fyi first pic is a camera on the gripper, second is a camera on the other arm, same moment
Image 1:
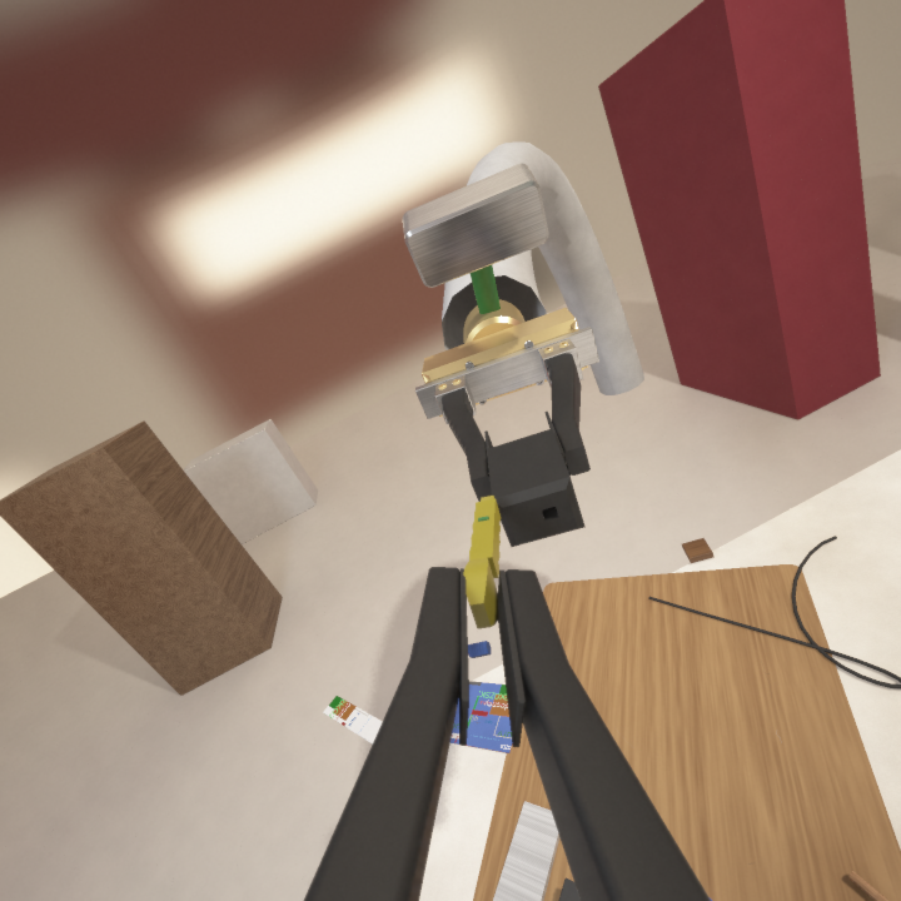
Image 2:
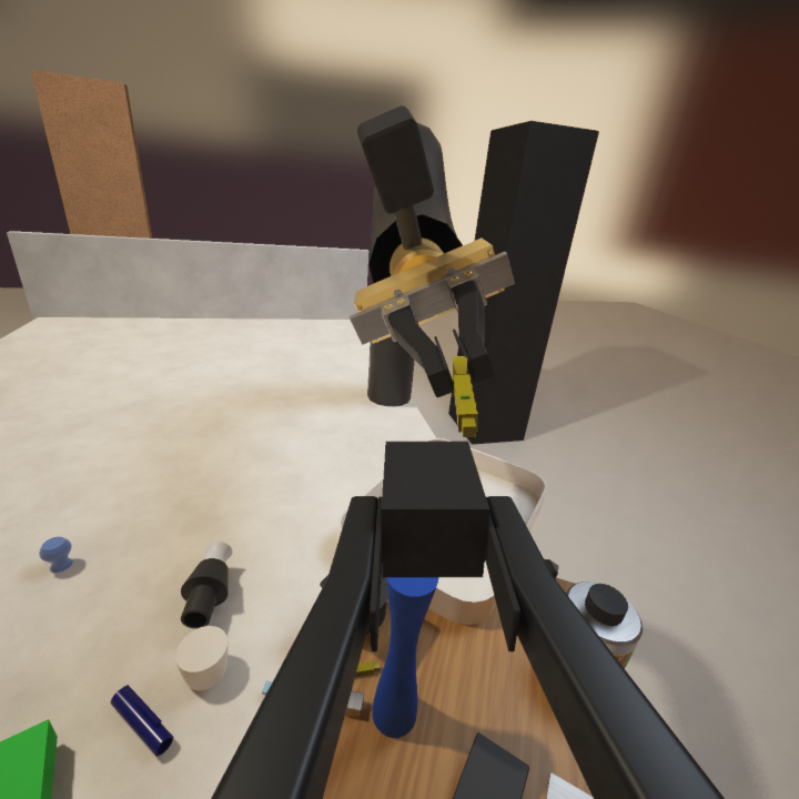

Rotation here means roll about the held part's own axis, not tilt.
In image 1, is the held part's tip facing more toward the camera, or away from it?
Away

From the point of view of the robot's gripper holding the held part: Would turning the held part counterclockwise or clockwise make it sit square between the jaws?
Clockwise

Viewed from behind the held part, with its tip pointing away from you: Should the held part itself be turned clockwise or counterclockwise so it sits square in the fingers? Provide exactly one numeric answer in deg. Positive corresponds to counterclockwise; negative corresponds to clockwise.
-18

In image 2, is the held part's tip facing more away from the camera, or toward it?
Toward

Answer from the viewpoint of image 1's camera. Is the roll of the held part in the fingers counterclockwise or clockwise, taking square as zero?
Counterclockwise
